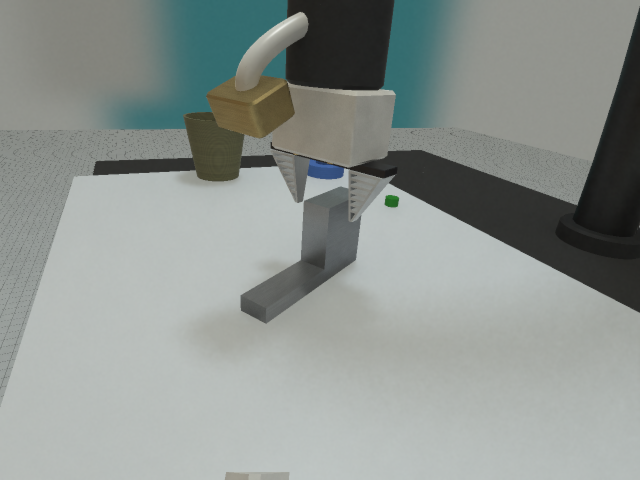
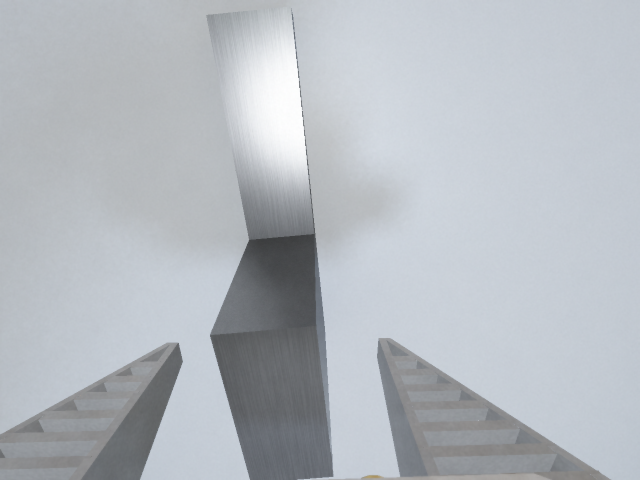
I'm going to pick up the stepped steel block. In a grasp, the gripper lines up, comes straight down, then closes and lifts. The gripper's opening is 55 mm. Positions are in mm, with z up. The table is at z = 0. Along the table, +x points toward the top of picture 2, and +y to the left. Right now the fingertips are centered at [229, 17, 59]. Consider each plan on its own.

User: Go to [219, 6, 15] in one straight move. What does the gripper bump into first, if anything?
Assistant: The stepped steel block

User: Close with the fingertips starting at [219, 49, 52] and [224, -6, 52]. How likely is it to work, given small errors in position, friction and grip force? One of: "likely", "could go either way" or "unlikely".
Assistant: likely

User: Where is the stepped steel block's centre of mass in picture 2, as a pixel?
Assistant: [283, 292]

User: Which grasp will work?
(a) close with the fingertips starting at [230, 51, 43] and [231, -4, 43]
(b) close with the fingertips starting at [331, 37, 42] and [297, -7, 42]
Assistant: (a)

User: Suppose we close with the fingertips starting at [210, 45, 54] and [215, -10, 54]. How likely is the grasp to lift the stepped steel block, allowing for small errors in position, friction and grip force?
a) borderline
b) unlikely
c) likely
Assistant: c

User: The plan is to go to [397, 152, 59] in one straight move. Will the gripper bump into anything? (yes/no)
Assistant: no
